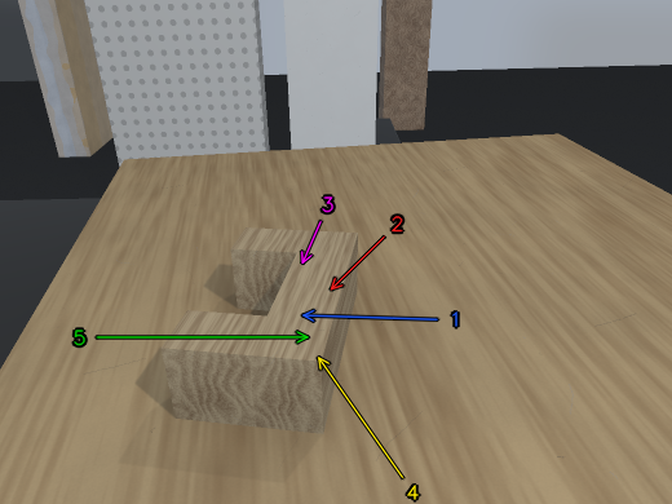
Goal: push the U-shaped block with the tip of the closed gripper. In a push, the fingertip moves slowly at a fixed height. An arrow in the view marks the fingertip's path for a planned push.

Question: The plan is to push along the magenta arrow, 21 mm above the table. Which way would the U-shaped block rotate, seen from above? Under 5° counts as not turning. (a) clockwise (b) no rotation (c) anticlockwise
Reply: b
